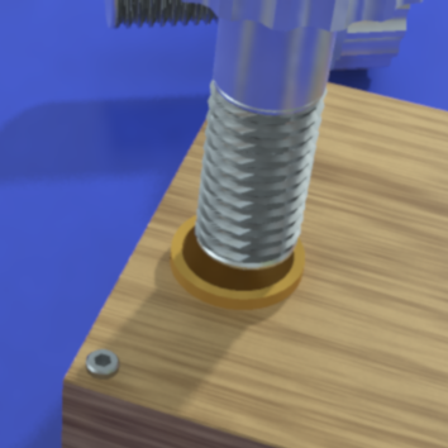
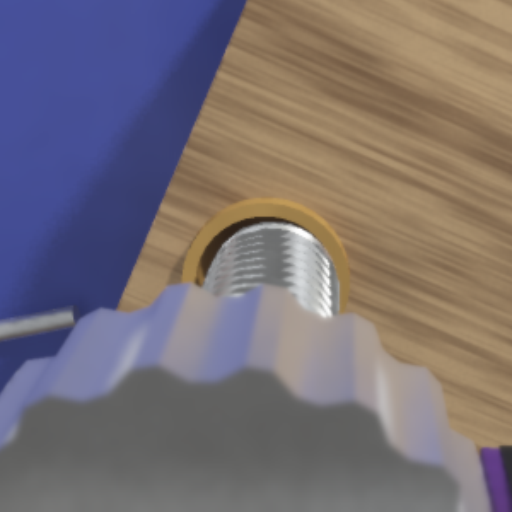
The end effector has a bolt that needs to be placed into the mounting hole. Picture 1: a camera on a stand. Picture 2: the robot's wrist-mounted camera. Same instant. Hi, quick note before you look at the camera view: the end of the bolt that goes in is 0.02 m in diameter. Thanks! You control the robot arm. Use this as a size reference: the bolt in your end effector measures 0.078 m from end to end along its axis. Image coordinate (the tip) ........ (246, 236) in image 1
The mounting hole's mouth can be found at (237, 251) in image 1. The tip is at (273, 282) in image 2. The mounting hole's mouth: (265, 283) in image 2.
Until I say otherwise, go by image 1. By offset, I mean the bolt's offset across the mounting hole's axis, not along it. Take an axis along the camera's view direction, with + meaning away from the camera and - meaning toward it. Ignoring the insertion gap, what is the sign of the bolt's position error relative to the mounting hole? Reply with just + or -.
+

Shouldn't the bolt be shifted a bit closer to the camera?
Yes
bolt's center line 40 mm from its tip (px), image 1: (272, 61)
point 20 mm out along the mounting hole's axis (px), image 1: (249, 170)
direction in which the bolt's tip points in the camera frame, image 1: [-0.01, 0.67, 0.74]
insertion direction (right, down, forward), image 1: [-0.01, 0.67, 0.74]
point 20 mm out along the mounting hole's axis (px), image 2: (254, 338)
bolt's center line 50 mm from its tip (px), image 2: (240, 459)
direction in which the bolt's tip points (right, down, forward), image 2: [-0.01, -0.19, 0.98]
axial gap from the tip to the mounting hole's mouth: 3 mm
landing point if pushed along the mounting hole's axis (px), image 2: (275, 276)
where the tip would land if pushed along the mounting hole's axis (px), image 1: (244, 247)
